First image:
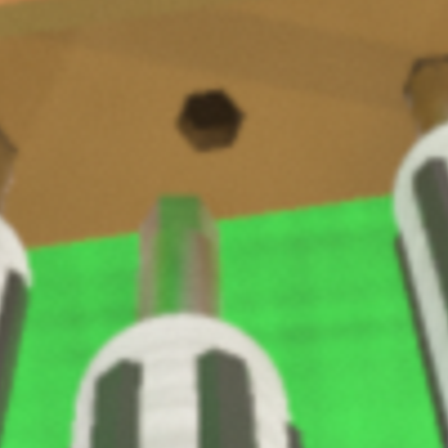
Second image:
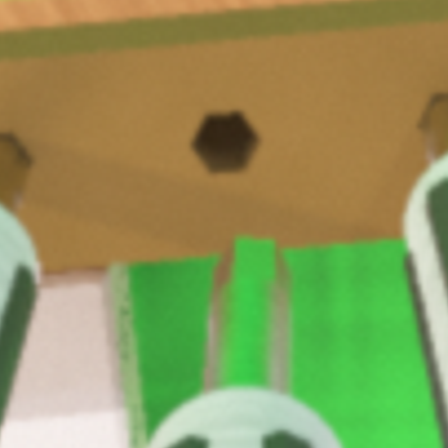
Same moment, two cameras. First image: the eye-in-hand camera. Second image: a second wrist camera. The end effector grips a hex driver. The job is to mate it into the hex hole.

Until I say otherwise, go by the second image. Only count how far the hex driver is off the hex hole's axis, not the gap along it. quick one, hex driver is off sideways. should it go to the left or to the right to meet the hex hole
to the left
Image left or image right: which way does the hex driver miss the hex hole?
Image right
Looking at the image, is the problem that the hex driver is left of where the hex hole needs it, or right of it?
It's right of it.
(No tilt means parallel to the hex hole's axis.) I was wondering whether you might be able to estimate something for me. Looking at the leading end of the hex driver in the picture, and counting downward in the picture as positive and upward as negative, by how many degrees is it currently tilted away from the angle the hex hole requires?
-2°
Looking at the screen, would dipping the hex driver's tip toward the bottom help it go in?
Yes
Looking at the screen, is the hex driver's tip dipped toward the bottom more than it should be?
No
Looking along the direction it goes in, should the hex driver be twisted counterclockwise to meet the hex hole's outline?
Yes.
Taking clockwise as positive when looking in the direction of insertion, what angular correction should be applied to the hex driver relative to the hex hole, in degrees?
-9°
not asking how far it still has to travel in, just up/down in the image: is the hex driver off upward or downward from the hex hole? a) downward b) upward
a
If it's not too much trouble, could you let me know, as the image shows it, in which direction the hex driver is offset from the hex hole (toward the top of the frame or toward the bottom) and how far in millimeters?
Toward the bottom of the frame, 1.4 mm
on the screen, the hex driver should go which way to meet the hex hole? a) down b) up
b
